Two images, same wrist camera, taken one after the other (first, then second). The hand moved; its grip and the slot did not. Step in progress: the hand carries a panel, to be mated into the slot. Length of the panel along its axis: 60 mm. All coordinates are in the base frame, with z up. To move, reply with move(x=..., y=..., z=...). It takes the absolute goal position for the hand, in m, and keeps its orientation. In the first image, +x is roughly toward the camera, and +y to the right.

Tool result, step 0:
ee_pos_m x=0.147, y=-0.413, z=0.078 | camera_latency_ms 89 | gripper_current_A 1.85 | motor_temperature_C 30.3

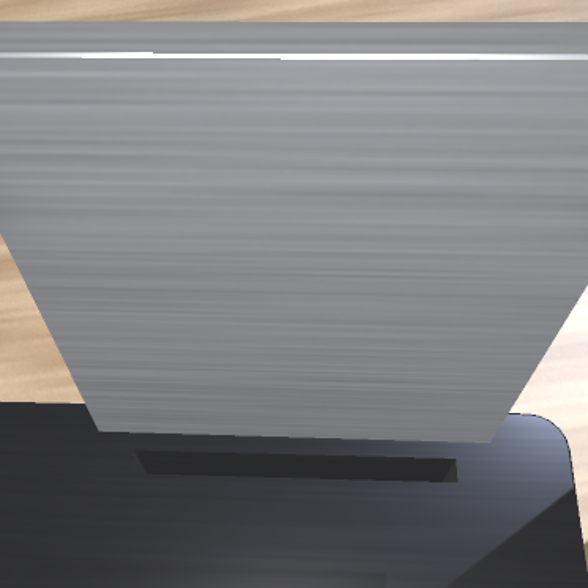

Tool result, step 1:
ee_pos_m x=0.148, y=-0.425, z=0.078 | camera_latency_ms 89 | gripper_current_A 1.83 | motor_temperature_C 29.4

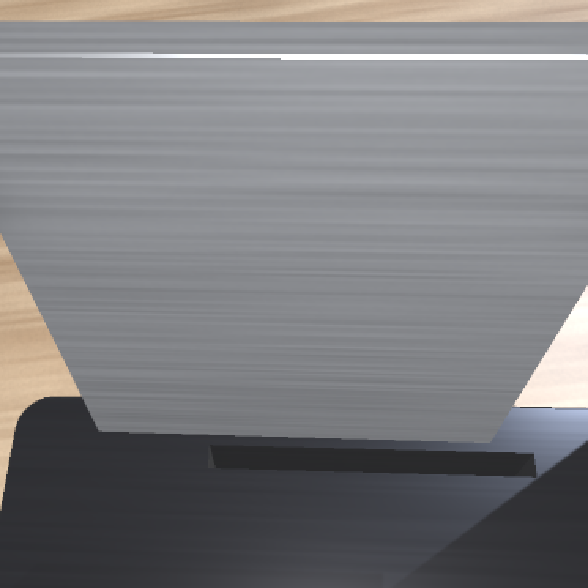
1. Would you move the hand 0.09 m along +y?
move(x=0.148, y=-0.335, z=0.078)
